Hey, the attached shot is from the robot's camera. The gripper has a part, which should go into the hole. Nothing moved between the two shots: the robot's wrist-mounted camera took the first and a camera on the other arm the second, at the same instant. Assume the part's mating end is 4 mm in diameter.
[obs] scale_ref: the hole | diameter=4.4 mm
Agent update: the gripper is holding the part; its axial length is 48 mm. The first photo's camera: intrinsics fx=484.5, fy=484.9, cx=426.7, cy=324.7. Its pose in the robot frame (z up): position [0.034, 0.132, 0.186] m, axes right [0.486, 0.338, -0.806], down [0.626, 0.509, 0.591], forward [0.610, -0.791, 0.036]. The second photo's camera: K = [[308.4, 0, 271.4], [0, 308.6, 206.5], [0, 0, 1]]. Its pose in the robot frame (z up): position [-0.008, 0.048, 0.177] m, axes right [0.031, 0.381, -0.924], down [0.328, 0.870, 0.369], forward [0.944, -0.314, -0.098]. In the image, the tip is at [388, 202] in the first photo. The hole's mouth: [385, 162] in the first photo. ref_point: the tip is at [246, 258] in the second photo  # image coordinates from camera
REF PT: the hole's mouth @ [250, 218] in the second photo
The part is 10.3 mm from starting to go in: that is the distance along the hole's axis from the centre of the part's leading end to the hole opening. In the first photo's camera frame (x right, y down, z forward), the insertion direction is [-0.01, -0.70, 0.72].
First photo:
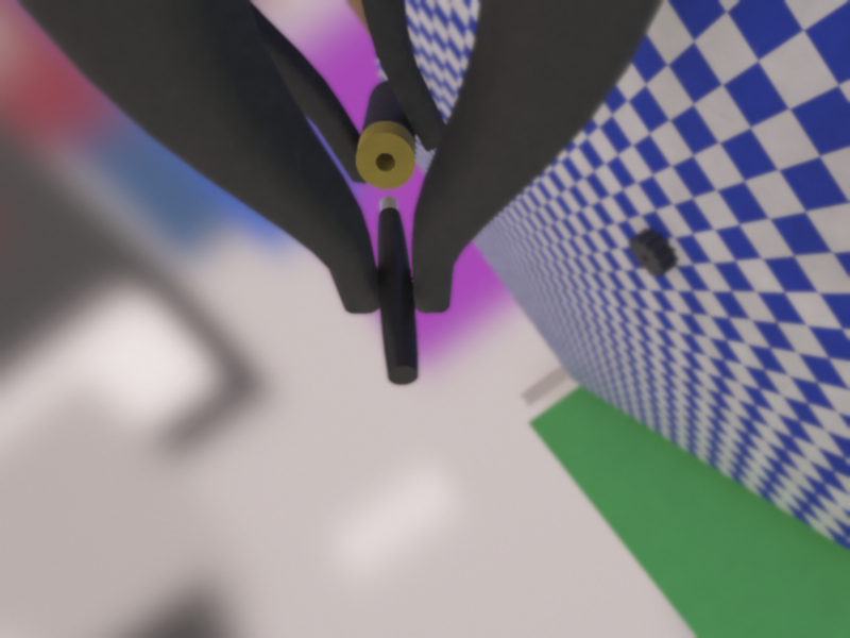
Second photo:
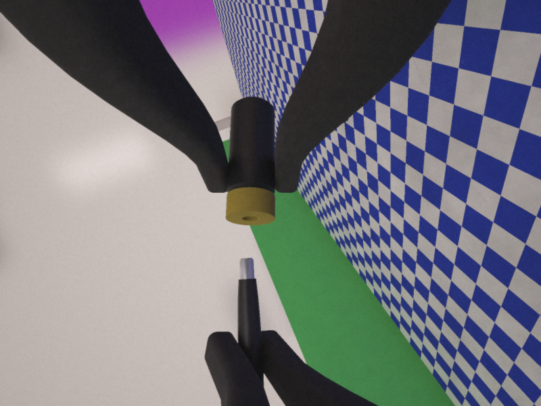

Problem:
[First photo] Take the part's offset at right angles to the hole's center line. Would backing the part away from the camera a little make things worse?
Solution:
Yes
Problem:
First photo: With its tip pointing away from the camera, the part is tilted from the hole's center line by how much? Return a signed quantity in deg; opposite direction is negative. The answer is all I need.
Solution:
-2
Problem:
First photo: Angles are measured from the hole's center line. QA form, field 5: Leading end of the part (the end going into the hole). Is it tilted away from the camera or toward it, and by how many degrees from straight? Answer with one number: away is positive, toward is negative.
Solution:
-2°
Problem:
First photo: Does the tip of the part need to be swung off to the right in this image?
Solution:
Yes.
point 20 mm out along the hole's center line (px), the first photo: [380, 208]
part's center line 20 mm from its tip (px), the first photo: [393, 260]
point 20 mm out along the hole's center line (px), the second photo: [248, 293]
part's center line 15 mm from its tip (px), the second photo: [248, 315]
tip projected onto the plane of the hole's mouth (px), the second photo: [247, 223]
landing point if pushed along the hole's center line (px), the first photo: [390, 180]
